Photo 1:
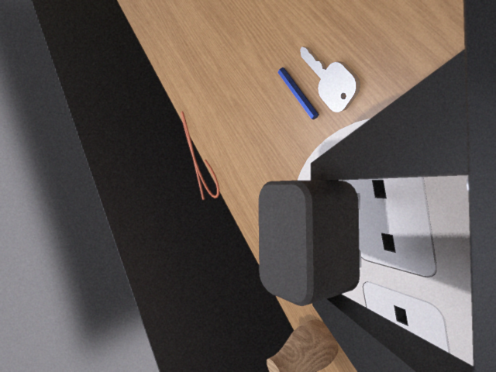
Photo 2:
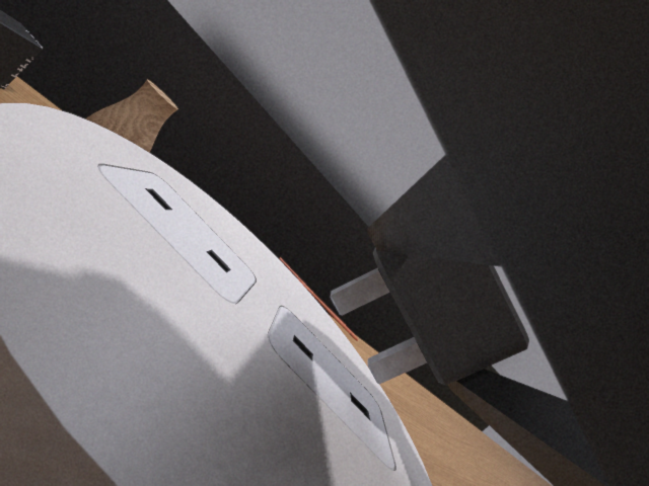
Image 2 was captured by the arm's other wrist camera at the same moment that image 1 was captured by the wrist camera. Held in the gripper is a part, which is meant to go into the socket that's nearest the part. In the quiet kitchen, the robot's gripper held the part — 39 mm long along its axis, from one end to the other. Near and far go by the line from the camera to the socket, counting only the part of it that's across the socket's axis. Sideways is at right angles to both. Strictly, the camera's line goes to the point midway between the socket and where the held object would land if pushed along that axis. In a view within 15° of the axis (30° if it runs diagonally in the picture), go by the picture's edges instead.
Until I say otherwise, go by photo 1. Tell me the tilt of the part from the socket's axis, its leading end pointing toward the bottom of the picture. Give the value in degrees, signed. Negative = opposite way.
11

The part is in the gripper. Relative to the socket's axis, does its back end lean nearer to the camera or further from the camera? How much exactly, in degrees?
nearer, 12°

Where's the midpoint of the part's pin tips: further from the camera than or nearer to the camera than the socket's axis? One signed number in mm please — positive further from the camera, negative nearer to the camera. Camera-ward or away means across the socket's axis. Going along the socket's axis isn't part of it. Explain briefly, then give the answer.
Photo 1: leading end at (357, 229), socket at (383, 216)
Photo 2: leading end at (353, 338), socket at (331, 377)
Let g be the gap along the axis, d the offset away from photo 1's camera, and s the offset downward in photo 1
s ≈ -0.2 mm
In photo 1 it looks 10.9 mm out along the axis: 0.66 g + 0.75 d = 10.9
In photo 2 it looks 11.2 mm out along the axis: 0.96 g + 0.18 d - 0.2 s = 11.2
Solving: g = 10.7 mm, d = 5.2 mm
Answer: 5.2

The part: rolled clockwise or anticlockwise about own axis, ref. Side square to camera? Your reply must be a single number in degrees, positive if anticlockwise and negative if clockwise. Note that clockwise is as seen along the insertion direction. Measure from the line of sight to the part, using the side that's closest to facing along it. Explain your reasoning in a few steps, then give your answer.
Across its leading end, its midline runs from (356, 192) to (357, 266)
Square to the camera, that would run from (349, 193) to (365, 266)
So it's rolled about 13° clockwise
Answer: -13

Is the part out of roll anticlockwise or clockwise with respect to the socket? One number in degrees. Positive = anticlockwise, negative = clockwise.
1
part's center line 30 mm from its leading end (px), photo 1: (301, 237)
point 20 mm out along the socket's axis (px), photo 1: (349, 233)
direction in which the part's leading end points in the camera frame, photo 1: [0.83, 0.00, 0.56]
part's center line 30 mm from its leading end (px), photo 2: (454, 290)
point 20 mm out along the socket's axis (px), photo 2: (387, 326)
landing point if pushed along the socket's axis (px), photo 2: (325, 363)
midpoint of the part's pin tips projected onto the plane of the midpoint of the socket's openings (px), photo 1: (374, 220)
